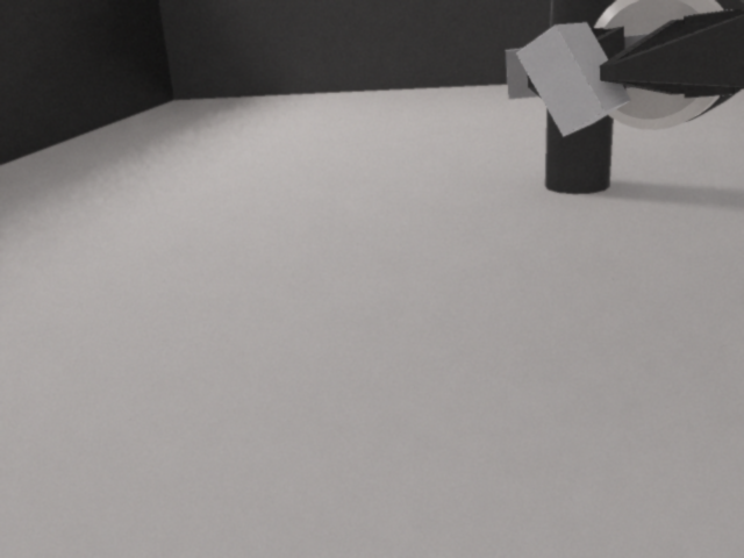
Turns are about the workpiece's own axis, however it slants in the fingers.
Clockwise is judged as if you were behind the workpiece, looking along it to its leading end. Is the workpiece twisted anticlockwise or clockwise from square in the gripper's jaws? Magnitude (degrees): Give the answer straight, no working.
clockwise, 27 degrees
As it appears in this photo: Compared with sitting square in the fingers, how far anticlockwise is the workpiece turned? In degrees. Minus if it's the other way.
27
